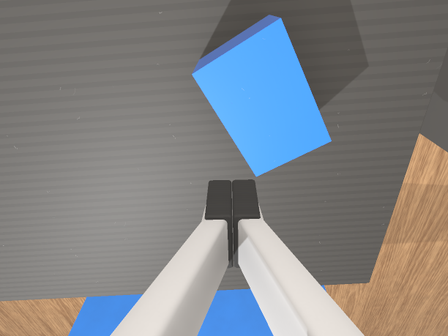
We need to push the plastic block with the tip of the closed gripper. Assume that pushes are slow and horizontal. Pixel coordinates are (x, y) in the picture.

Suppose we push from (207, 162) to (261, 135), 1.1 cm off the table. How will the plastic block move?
It slides, and turns counterclockwise by about 30° (seen from above).
